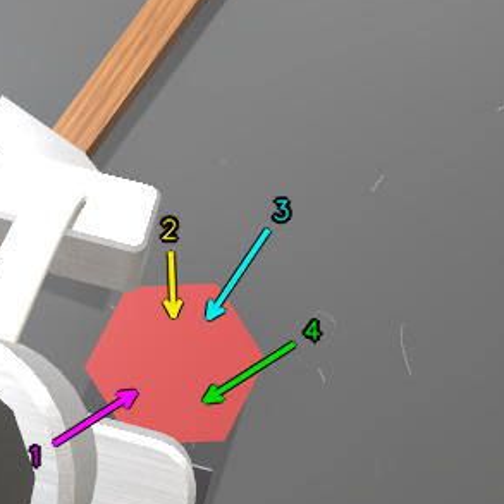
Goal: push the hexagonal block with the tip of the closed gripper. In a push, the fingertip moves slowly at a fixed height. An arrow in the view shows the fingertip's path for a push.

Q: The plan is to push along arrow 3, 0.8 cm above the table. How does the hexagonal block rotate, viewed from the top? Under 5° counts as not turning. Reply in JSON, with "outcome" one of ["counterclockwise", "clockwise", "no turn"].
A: {"outcome": "no turn"}
